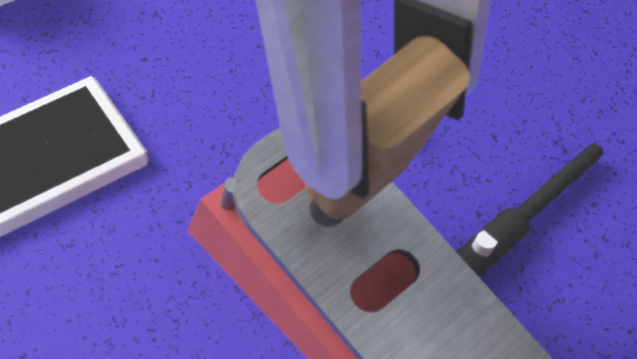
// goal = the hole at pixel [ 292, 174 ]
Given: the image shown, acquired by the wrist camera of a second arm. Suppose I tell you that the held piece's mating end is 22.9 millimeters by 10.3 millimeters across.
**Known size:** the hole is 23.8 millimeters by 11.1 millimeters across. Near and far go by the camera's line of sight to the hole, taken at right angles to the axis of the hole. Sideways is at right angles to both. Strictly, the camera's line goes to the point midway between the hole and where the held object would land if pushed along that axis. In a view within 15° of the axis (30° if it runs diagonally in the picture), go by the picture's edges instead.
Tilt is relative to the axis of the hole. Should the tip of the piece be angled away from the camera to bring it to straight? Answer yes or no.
no

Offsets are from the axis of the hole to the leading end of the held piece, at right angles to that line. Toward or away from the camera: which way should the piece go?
Away from the camera

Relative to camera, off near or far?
Near

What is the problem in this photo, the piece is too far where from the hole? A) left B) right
B

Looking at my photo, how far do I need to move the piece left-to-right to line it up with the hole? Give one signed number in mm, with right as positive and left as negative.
-16 mm

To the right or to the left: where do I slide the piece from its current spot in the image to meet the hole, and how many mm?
To the left, 16 mm

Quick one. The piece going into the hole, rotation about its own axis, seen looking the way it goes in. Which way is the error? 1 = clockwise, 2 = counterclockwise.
2
